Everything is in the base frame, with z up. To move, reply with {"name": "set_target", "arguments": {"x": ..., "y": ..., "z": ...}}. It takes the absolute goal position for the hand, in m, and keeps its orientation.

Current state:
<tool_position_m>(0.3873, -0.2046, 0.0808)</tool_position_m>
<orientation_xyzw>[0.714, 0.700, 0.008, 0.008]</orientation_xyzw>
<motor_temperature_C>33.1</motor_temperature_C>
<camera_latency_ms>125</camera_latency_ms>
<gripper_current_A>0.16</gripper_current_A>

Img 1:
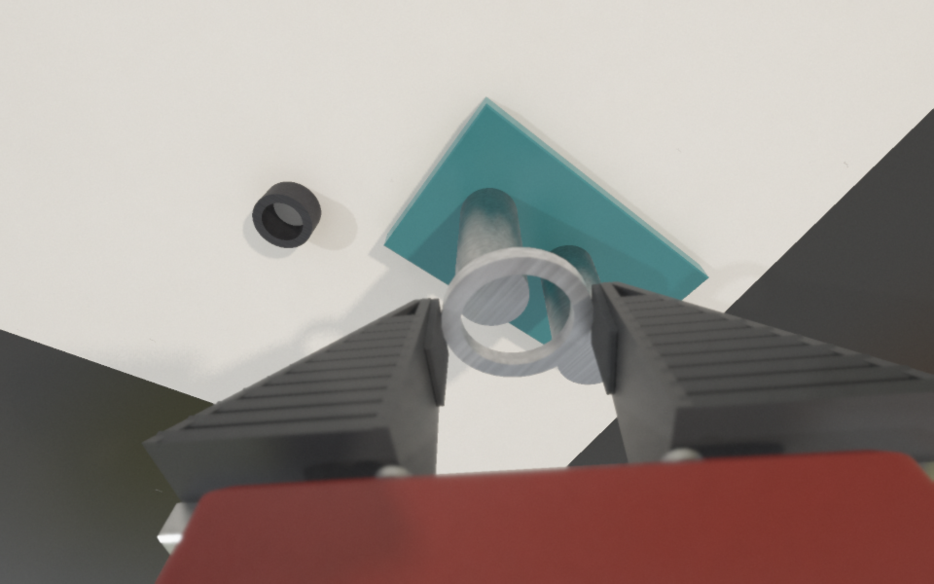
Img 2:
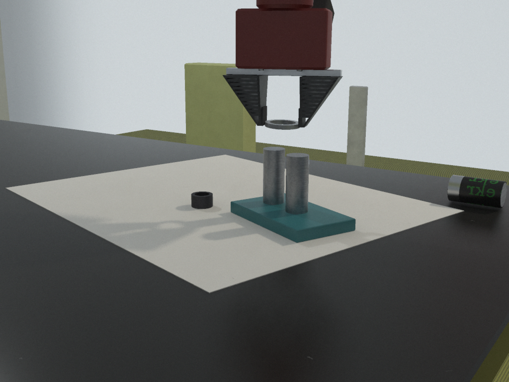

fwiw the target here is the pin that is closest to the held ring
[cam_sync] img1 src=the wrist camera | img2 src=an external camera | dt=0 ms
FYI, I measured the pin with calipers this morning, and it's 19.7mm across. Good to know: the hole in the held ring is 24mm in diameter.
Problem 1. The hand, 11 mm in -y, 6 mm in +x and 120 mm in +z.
{"name": "set_target", "arguments": {"x": 0.3933, "y": -0.2156, "z": 0.2008}}

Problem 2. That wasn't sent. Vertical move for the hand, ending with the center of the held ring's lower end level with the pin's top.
{"name": "set_target", "arguments": {"x": 0.3873, "y": -0.2046, "z": 0.0618}}
